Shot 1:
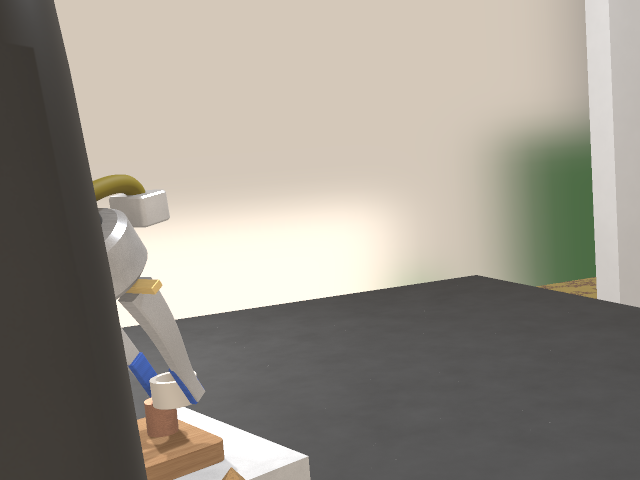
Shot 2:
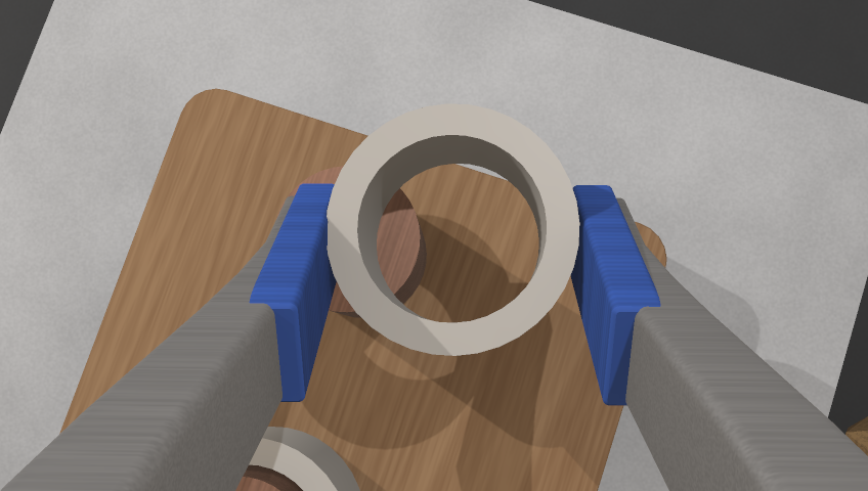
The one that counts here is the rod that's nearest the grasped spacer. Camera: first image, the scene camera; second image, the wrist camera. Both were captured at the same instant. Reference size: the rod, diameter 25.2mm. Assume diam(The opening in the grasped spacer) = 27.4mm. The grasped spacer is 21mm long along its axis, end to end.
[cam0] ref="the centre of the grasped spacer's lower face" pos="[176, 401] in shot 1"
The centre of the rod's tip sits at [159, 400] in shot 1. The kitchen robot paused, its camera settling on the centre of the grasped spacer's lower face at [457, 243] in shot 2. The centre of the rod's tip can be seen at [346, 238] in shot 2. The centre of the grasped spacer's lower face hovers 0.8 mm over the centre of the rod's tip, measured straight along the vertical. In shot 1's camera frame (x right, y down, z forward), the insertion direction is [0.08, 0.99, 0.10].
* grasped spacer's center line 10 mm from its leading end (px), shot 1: [174, 389]
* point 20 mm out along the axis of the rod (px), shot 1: [157, 376]
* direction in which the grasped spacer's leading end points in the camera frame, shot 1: [0.11, 0.99, 0.10]
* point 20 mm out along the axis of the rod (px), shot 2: [327, 220]
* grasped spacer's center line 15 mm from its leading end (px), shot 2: [453, 232]
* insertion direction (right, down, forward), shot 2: [0.03, 0.12, 0.99]
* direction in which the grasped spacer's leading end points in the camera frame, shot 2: [0.07, 0.11, 0.99]
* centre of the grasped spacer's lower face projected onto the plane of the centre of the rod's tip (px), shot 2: [457, 244]
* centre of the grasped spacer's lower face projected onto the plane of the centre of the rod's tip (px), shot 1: [176, 402]

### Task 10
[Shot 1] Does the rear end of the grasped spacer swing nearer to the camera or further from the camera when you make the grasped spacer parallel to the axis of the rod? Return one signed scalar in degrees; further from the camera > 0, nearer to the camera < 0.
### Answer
-0.8

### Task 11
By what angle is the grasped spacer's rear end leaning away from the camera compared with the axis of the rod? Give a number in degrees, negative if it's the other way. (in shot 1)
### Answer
+0.8

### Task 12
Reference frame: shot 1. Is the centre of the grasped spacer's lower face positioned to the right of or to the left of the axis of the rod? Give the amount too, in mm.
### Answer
13 mm right

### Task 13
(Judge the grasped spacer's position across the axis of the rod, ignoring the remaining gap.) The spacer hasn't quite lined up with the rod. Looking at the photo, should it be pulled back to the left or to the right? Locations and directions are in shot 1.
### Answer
It should be pulled back to the left.

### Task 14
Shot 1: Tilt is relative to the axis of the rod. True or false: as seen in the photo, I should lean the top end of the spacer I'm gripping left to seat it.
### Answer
False

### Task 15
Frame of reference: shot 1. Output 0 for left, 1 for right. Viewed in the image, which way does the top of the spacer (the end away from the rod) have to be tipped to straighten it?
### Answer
1

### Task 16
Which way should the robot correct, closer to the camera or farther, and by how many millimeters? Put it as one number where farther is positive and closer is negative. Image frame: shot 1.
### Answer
+14 mm

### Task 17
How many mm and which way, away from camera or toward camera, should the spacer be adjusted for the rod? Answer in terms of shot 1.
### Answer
14 mm away from the camera.
